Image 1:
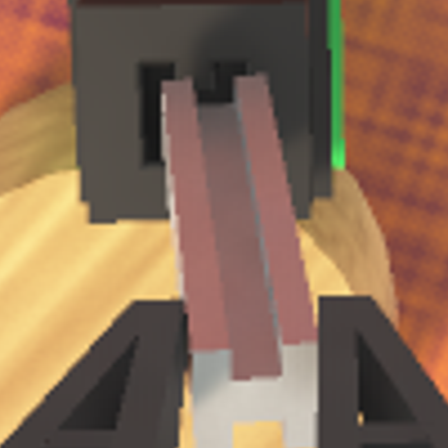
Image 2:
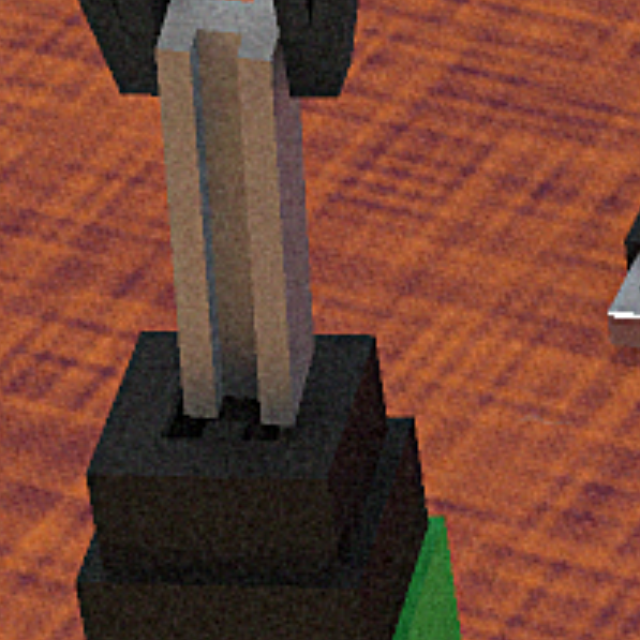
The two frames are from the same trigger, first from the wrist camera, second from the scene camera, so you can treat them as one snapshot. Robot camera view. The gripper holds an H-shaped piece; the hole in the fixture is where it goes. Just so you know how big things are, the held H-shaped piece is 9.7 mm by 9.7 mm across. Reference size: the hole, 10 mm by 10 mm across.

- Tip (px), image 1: (214, 123)
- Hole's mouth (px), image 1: (195, 114)
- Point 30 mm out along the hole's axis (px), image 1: (174, 231)
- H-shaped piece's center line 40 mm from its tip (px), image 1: (252, 365)
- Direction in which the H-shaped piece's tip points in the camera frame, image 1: [-0.15, -0.44, 0.88]
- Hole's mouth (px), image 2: (232, 403)
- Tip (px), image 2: (249, 381)
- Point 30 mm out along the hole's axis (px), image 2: (188, 124)
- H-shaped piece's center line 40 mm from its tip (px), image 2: (227, 55)
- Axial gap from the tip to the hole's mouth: 2.5 mm
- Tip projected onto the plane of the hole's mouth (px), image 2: (253, 404)
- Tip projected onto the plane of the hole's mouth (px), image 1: (216, 114)
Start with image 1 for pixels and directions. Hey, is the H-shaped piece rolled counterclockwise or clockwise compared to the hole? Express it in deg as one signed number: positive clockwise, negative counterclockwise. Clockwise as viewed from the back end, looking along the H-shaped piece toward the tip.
0
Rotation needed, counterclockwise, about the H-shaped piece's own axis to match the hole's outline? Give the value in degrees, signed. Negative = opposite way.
0
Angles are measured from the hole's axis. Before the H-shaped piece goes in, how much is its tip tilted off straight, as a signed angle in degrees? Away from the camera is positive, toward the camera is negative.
-8°
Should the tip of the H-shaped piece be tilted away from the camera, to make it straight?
Yes
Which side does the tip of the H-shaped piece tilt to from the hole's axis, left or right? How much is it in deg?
Left, 8°
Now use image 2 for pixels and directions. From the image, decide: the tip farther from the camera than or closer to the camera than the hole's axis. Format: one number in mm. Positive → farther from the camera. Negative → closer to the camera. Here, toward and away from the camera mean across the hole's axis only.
-0.7
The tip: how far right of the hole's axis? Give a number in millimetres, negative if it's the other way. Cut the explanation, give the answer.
+1.8
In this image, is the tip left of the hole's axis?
No
